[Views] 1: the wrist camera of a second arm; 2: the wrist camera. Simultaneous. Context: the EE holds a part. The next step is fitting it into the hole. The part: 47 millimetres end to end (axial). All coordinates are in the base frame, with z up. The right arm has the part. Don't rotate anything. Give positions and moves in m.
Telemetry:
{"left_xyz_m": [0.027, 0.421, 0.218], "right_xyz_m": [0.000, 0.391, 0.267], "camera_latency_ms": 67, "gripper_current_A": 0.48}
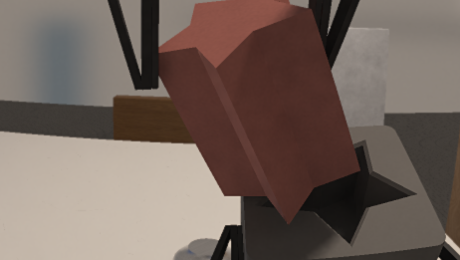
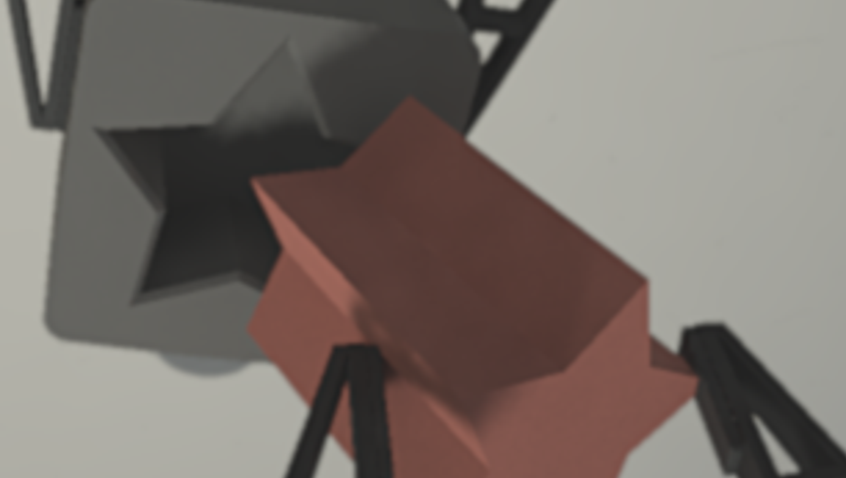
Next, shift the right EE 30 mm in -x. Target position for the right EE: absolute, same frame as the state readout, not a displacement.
[-0.030, 0.391, 0.267]
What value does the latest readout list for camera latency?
67 ms
